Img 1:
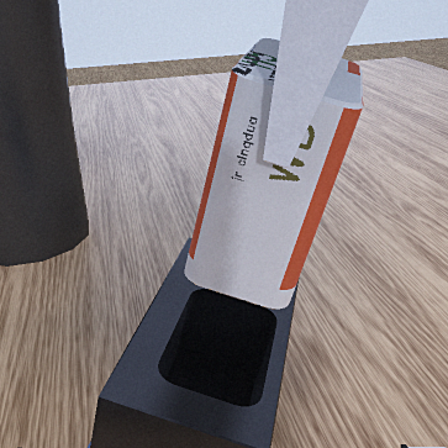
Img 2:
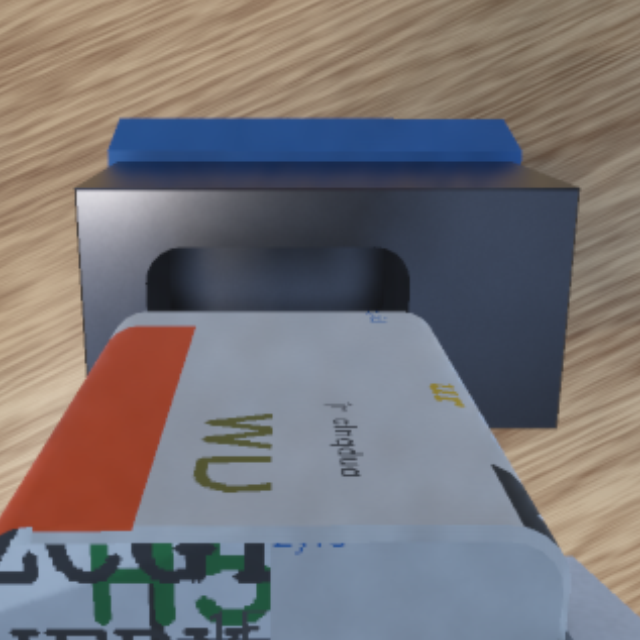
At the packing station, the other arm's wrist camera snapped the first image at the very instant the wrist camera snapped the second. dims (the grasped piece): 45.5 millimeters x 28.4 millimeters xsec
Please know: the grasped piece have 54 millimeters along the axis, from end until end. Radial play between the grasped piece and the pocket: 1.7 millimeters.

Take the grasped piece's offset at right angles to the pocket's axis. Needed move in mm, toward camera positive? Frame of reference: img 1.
-1 mm
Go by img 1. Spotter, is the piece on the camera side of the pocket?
Yes
